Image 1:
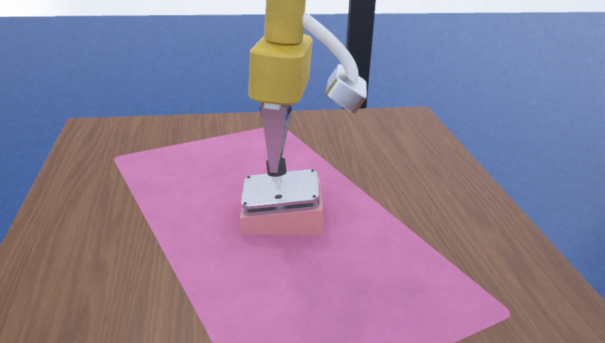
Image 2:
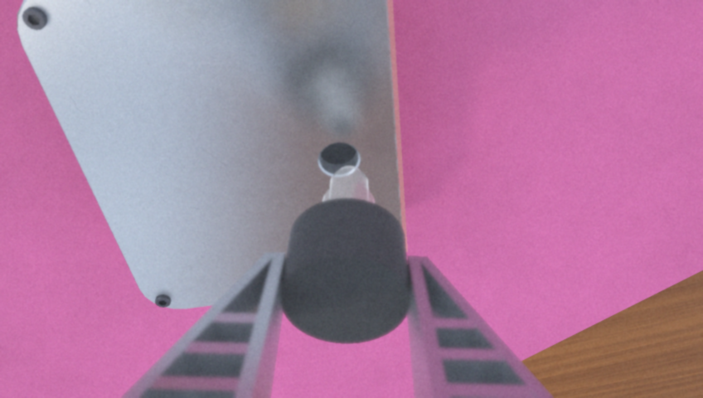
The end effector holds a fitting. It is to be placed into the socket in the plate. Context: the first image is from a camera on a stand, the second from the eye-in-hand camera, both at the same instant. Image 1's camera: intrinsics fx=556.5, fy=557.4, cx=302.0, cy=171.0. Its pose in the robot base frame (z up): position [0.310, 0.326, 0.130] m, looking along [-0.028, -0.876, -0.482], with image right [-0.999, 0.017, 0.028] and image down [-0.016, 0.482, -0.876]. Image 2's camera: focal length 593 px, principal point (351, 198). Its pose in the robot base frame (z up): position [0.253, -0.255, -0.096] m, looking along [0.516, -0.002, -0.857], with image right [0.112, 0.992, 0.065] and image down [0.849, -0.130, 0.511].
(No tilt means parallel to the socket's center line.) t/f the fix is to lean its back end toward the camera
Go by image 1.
true

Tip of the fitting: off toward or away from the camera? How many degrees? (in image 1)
Toward, 5°

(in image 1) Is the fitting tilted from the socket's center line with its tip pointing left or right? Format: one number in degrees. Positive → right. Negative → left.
-1

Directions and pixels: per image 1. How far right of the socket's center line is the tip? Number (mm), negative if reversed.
2.3

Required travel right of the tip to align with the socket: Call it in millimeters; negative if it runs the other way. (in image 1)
-2.3

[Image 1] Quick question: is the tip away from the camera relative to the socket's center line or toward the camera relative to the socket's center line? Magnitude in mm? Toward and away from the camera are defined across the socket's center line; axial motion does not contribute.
Toward, 2.2 mm
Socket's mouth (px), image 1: (278, 196)
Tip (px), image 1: (279, 189)
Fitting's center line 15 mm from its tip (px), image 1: (277, 178)
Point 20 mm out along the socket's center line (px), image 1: (276, 182)
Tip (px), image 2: (349, 175)
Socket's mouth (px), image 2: (339, 159)
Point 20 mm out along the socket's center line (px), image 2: (344, 211)
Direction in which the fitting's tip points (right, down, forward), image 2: [0.02, -0.63, 0.78]
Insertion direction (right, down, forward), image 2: [-0.08, -0.62, 0.78]
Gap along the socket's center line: 10.5 mm
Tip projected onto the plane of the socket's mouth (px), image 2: (346, 150)
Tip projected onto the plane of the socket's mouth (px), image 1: (280, 197)

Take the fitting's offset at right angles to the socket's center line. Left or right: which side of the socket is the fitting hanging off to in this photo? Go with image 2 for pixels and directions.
right

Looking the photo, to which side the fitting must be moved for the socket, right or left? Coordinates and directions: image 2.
Left
